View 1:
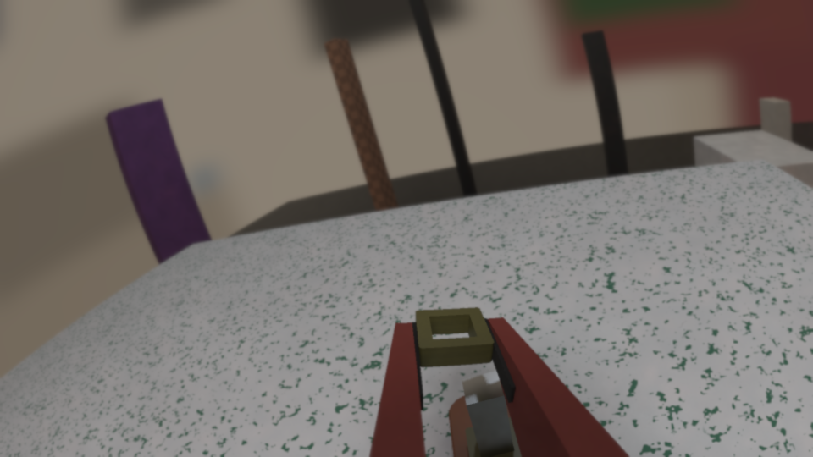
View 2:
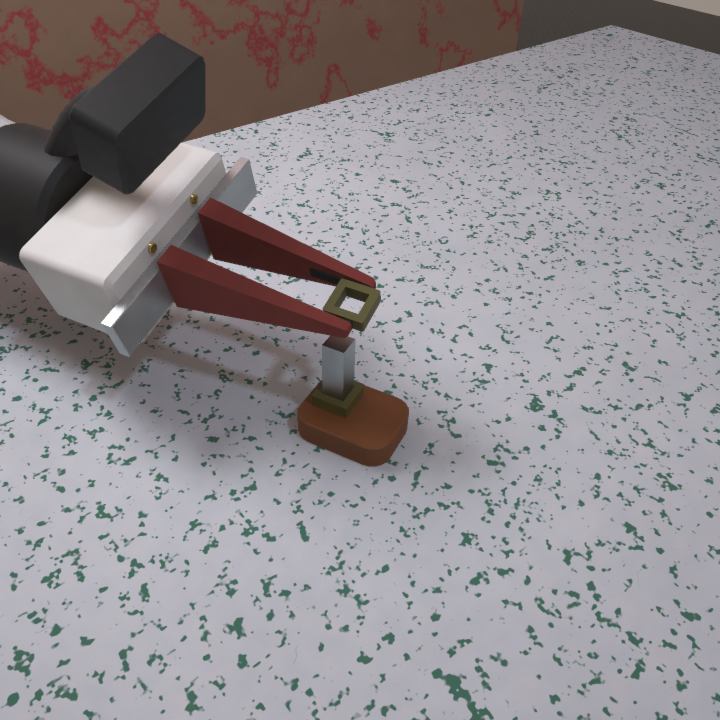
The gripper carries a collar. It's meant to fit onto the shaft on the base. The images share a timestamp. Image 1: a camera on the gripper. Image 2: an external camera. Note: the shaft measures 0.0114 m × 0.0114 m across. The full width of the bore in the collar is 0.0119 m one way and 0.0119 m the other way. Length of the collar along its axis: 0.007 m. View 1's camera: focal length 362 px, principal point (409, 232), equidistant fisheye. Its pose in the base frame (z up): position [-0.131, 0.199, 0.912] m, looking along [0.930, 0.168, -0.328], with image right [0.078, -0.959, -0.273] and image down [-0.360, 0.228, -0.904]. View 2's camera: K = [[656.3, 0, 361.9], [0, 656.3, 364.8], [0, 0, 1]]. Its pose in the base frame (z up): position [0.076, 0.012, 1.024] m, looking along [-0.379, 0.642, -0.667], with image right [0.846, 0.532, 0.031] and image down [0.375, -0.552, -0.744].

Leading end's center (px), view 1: (451, 345)
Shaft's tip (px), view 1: (482, 387)
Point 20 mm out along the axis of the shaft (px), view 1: (470, 338)
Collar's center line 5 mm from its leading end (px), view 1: (452, 331)
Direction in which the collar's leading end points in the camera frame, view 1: [0.02, 0.95, 0.30]
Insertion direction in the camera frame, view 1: [0.27, 0.90, 0.33]
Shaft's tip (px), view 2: (338, 342)
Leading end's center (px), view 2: (352, 309)
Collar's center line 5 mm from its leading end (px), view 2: (352, 302)
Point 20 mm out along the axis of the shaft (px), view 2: (339, 307)
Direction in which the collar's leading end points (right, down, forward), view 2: [0.05, 0.56, 0.83]
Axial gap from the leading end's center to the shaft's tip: 16.2 mm
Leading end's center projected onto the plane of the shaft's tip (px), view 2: (351, 337)
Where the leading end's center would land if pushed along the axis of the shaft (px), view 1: (462, 383)
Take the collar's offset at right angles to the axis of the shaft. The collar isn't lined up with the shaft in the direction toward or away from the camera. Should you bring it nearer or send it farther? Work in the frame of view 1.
Nearer
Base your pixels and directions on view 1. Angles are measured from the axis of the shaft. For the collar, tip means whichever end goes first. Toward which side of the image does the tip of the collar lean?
Left
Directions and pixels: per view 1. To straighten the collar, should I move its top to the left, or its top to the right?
Top to the left
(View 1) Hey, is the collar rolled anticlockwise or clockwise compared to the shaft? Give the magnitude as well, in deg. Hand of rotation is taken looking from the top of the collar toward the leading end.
Anticlockwise, 2 deg
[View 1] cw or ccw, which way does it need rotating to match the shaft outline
cw
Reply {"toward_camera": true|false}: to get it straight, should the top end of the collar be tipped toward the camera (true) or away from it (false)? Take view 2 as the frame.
{"toward_camera": false}
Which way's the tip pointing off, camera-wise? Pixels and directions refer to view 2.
Away from the camera.
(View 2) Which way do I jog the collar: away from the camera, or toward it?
toward
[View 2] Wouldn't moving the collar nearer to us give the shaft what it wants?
Yes
